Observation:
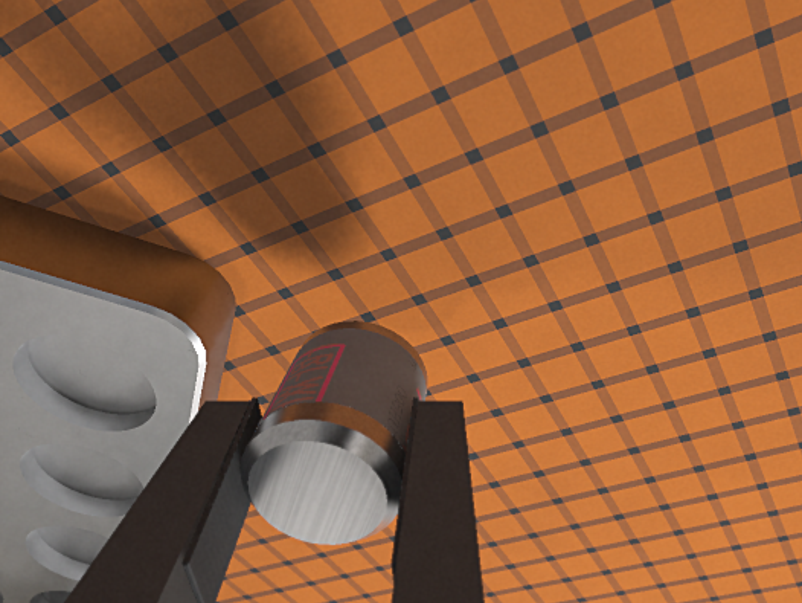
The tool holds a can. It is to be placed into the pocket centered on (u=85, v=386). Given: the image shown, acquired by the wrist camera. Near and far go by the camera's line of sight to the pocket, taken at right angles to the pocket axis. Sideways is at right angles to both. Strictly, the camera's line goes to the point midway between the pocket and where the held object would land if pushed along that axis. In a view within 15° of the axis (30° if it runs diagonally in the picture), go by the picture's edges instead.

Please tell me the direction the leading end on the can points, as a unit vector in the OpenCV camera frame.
[0.06, -0.44, 0.89]
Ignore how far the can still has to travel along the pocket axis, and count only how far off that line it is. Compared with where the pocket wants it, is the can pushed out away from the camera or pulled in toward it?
Pulled in
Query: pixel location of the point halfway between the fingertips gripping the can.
(339, 423)
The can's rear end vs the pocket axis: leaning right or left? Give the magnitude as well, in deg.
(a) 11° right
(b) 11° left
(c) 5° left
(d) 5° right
c
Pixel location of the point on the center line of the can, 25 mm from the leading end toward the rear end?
(326, 471)
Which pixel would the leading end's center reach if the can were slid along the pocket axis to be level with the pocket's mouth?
(365, 363)
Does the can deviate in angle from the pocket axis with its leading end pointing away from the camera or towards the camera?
Away
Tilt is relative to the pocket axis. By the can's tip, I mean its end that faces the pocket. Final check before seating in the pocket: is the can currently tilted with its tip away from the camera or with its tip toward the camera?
It is tilted with its tip 8° away from the camera.
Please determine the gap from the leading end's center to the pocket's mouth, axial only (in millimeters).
1.8 mm
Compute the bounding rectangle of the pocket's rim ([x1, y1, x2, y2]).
[13, 335, 156, 431]
